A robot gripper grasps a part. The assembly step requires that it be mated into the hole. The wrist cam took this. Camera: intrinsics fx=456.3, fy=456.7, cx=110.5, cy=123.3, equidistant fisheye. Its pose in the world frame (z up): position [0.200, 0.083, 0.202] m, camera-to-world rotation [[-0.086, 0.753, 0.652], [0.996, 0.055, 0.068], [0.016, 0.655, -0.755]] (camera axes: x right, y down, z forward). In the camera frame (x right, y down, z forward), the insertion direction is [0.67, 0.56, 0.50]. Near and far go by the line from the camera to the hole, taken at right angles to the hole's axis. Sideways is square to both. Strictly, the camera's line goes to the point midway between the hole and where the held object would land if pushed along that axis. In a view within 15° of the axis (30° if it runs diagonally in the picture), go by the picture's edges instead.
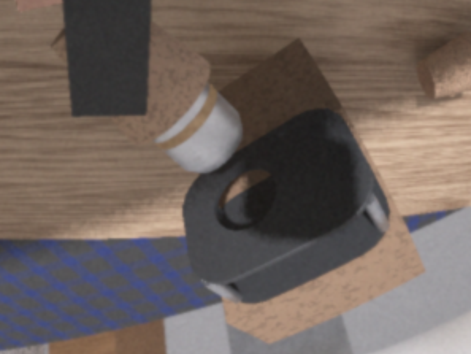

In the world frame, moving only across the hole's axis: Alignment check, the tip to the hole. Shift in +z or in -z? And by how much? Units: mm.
5 mm +z
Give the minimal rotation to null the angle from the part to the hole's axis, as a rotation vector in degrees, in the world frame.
[-9, 8, -6]
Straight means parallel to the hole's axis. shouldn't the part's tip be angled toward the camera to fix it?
no
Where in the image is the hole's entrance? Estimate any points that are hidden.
[244, 198]
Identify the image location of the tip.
[217, 146]
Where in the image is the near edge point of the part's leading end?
[229, 157]
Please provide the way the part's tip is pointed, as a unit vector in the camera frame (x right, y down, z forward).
[0.73, 0.62, 0.29]
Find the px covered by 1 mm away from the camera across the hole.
2.0
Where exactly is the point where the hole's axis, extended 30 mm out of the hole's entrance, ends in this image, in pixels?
[200, 156]
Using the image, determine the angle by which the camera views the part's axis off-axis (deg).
61
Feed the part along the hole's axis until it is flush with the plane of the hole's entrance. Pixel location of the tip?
[252, 182]
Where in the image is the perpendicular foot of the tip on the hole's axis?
[208, 164]
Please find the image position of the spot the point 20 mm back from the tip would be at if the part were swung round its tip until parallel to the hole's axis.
[183, 113]
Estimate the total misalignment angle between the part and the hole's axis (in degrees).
13
